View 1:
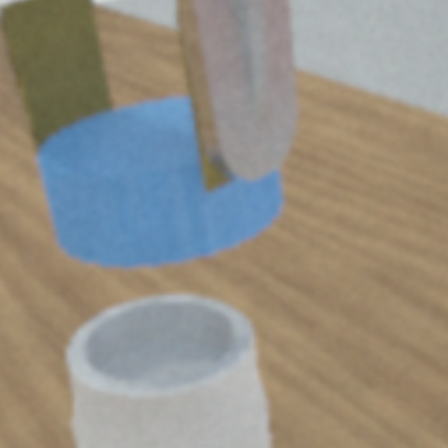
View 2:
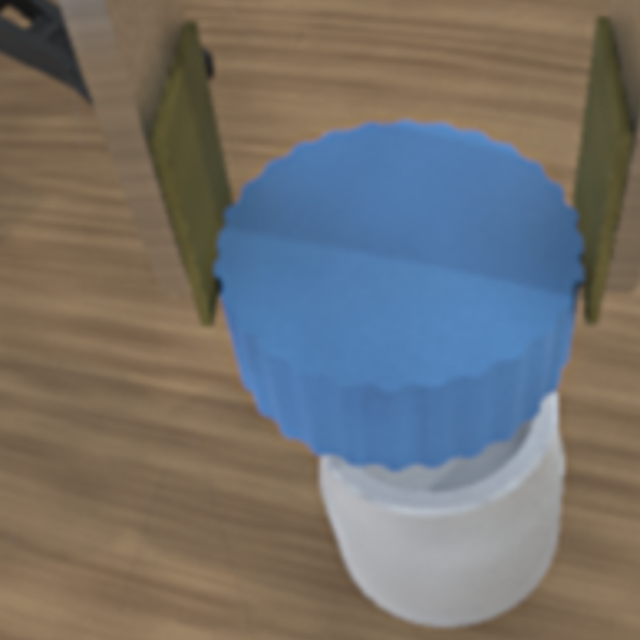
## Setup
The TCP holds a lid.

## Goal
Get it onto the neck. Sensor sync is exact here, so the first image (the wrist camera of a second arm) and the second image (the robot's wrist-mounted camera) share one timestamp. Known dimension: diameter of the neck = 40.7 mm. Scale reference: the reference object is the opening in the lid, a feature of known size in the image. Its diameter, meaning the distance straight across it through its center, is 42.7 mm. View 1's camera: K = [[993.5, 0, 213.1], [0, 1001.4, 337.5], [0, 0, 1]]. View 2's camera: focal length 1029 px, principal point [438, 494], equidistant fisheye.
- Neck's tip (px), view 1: [159, 339]
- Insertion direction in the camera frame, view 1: [0.09, 0.85, 0.51]
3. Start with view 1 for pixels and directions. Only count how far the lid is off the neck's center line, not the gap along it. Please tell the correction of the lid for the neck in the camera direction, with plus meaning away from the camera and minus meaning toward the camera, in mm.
-2 mm
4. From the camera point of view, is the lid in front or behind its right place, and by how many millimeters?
Behind, 2 mm
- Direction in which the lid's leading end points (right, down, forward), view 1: [0.15, 0.86, 0.48]
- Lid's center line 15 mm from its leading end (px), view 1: [156, 145]
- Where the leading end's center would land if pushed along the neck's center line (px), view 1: [184, 332]
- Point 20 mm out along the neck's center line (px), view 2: [424, 327]
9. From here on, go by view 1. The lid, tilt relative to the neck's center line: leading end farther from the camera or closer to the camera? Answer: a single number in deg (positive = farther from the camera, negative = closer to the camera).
-2
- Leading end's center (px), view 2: [402, 326]
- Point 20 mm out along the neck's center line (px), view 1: [147, 256]
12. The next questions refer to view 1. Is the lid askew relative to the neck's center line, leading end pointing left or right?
Right
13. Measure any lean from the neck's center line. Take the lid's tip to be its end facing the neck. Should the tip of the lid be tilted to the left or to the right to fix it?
The tip should be tilted to the left.
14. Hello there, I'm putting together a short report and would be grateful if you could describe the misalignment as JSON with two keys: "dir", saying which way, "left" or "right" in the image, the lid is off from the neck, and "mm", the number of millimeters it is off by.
{"dir": "right", "mm": 6}
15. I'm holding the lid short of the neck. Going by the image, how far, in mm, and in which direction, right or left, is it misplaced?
6 mm, right
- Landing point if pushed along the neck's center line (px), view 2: [418, 430]
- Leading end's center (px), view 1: [169, 216]
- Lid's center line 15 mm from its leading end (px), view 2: [399, 253]
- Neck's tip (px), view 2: [433, 402]
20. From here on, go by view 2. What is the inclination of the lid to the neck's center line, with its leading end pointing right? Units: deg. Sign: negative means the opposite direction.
-4
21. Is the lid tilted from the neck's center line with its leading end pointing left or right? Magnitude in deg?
Left, 4°
